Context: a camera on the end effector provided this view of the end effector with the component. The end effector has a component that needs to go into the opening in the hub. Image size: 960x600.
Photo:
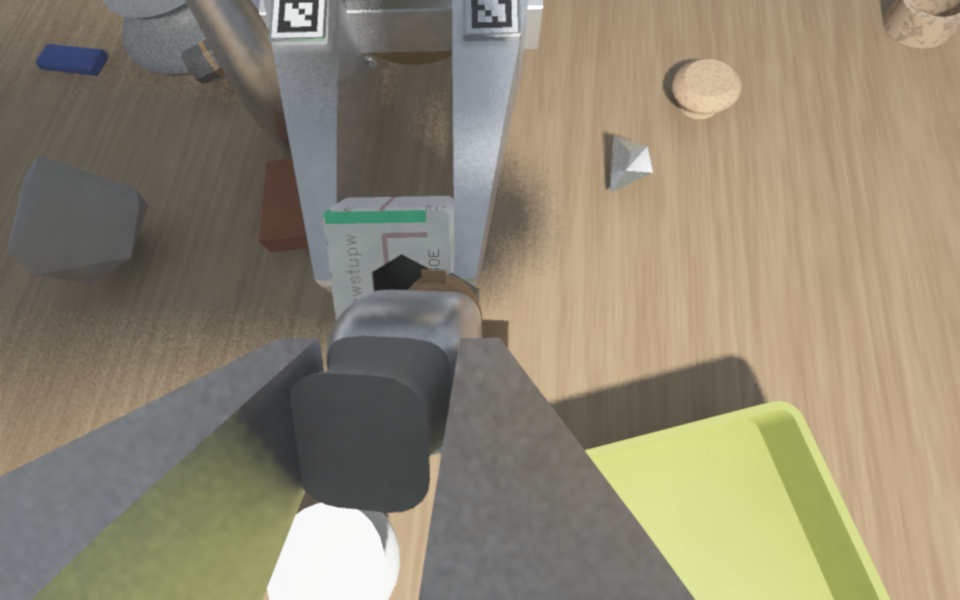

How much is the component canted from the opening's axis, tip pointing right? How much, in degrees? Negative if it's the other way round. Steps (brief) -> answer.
Tip at [453, 300]
50 mm back along its center line: [398, 384]
If it were straight, that would be at [437, 402]
The difference has a component of 42.2 px left
At about 5.9 px/mm, that's 42.2 / 5.9 = 7.2 mm
Its rear end leans asin(7.2 / 50) = 8° that way, so its tip points right
=> 8

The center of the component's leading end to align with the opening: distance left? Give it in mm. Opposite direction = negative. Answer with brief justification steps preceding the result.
Tip at [453, 300], opening at [404, 288]
Gap along the axis ≈ 6.8 mm
Pushed straight in, it lands at [455, 291]
Its miss has a component of 49.8 px right
Scale that way ≈ 3.64 px/mm
Offset = 49.8 / 3.64 = 13.7 mm
=> 13.7

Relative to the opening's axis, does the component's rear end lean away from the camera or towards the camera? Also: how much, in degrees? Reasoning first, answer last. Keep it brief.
Tip at [453, 300]
50 mm back along its center line: [398, 384]
If it were straight, that would be at [437, 402]
The difference has a component of 4.3 px towards the camera
At about 5.13 px/mm, that's 4.3 / 5.13 = 0.8 mm
Its rear end leans asin(0.8 / 50) = 1° that way, so its tip points away from the camera
=> Towards, 1°
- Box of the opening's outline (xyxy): [373, 257, 434, 318]
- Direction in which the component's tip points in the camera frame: [0.14, -0.29, 0.95]
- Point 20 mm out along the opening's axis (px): [391, 315]
